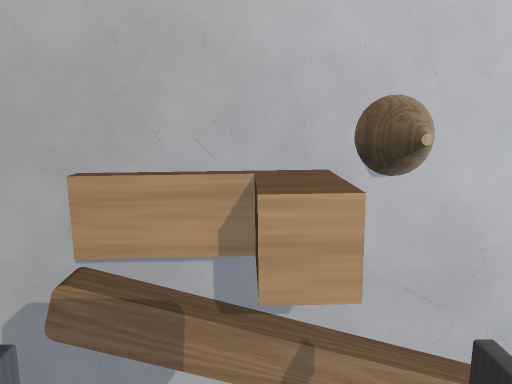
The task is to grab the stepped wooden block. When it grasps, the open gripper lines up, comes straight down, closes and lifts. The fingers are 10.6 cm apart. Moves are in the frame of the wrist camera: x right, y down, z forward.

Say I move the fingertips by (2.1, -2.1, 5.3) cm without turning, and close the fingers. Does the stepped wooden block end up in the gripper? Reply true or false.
true

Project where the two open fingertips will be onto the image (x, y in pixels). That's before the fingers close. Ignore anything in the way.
(161, 252) and (450, 251)

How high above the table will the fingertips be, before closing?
5.9 cm
